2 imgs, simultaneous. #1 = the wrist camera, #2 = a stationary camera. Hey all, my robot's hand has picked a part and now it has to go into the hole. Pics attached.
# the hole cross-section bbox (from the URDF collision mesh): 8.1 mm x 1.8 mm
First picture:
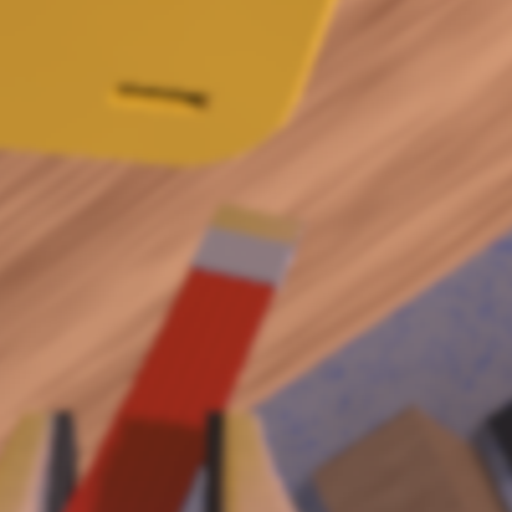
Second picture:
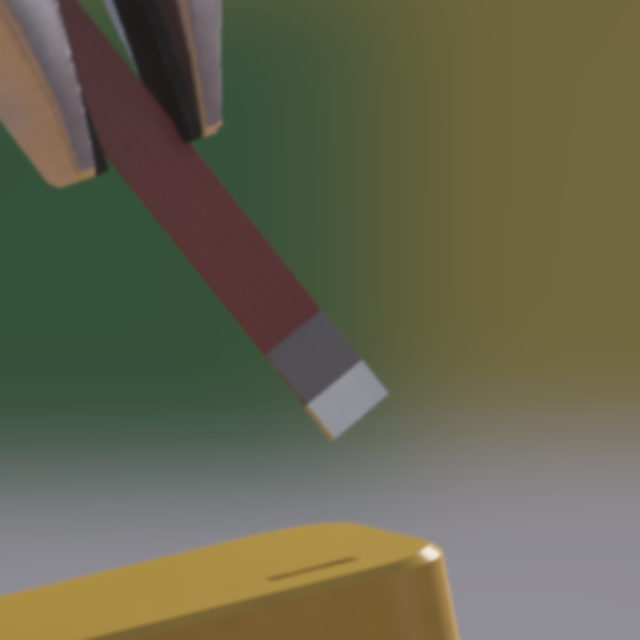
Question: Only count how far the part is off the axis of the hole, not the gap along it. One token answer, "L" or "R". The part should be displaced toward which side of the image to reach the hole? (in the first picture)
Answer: L
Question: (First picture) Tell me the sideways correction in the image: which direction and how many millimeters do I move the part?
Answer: Left, 6.6 mm
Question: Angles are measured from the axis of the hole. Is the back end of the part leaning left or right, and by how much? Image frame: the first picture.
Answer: Left, 19.7°
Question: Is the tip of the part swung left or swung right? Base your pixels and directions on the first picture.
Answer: It's swung right.
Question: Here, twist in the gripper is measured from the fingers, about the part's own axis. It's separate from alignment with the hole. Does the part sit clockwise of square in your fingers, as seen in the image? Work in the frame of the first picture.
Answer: Yes
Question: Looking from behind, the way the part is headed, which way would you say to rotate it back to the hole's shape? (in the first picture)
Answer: Clockwise.
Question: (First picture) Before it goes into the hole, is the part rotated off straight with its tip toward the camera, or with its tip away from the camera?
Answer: It's rotated with its tip away from the camera.
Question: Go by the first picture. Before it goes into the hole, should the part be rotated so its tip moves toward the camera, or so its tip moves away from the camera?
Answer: It should be rotated so its tip moves toward the camera.
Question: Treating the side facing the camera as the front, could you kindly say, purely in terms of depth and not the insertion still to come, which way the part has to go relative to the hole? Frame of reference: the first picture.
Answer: Toward the front
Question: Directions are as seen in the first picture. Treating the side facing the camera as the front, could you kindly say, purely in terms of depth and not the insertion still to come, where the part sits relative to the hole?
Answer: Behind it
